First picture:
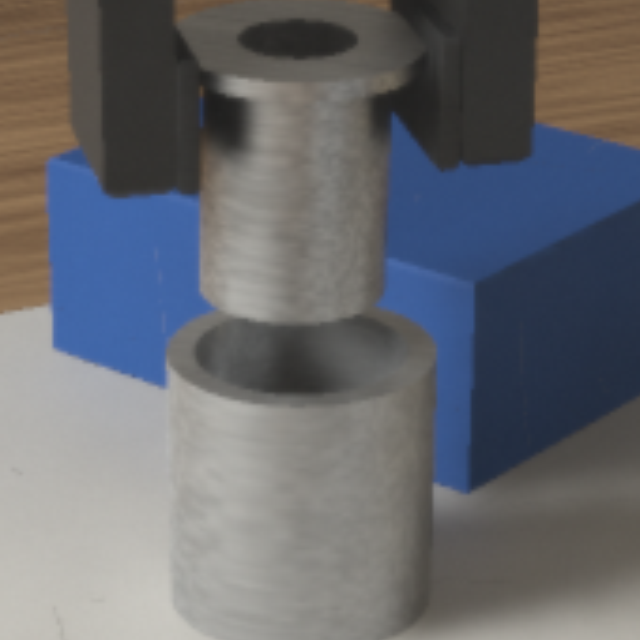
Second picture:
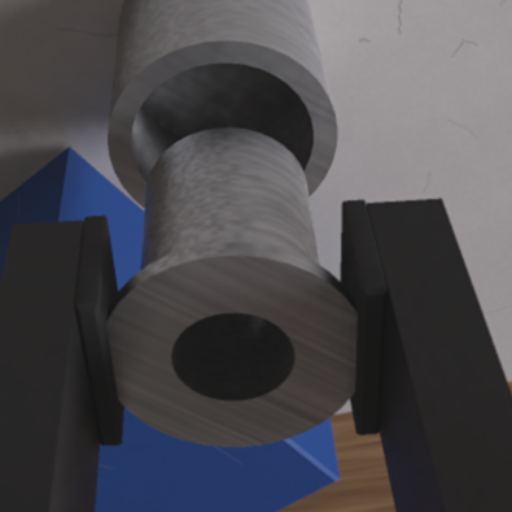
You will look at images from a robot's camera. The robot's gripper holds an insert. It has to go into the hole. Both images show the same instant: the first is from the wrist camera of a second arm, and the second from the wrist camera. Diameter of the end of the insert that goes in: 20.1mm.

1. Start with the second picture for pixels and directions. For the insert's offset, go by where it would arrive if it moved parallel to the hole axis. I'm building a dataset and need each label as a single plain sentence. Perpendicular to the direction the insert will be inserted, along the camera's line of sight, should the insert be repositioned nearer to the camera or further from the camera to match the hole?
It should be repositioned nearer to the camera.
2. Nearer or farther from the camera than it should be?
farther
